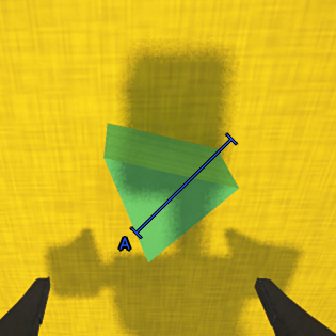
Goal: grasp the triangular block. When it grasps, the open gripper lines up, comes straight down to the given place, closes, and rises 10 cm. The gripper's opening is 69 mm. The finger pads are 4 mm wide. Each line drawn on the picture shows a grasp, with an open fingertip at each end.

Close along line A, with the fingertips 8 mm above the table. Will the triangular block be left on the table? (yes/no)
no
